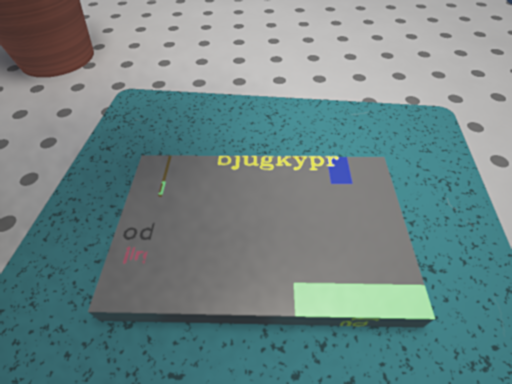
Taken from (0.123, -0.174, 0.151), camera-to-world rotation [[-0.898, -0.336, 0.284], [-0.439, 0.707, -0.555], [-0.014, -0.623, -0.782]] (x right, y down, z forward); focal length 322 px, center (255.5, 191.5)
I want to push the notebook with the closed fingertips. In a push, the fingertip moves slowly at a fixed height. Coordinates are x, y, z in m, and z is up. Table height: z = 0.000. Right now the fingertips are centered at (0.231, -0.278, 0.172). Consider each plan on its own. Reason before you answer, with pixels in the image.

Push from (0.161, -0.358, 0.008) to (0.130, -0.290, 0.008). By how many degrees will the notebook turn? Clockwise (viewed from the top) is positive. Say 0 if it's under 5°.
Center of mass: (260, 228)
Path: (325, 115) to (340, 200)
Looking along the push, its line passes 0.044 m left of the center of mass.
Pushing on the left turns it clockwise.
Answer: 19

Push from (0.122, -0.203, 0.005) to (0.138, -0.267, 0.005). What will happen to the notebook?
Center of mass: (260, 228)
Path: (296, 367) to (312, 230)
Looking along the push, its line passes 0.027 m right of the center of mass.
Pushing on the right turns it counterclockwise.
Answer: It slides, and turns counterclockwise by about 30° (seen from above).

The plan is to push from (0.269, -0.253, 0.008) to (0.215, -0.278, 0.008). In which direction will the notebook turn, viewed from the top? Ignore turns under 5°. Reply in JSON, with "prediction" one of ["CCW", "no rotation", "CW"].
Center of mass: (260, 228)
Path: (102, 166) to (199, 167)
Looking along the push, its line passes 0.042 m left of the center of mass.
Pushing on the left turns it clockwise.
Answer: {"prediction": "CW"}
